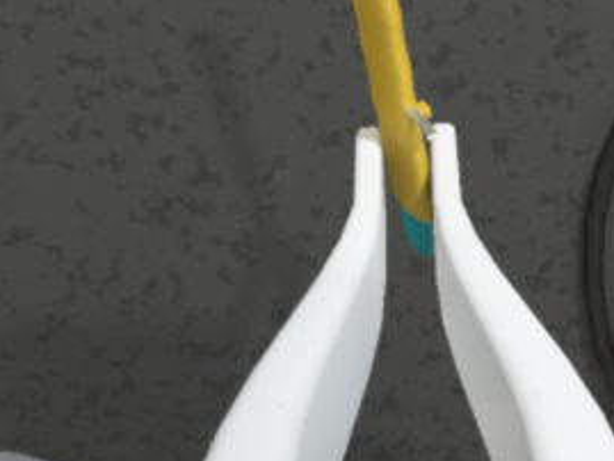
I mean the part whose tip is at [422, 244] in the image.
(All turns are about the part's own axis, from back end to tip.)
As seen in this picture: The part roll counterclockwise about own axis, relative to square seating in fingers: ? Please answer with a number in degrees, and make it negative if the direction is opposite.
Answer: 21.9

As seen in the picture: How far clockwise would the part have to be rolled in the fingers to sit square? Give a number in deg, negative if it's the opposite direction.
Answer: 21.9

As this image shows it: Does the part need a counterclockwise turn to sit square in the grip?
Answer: No

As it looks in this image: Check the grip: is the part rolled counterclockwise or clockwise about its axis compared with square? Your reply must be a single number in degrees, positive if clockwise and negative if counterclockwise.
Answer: -21.9
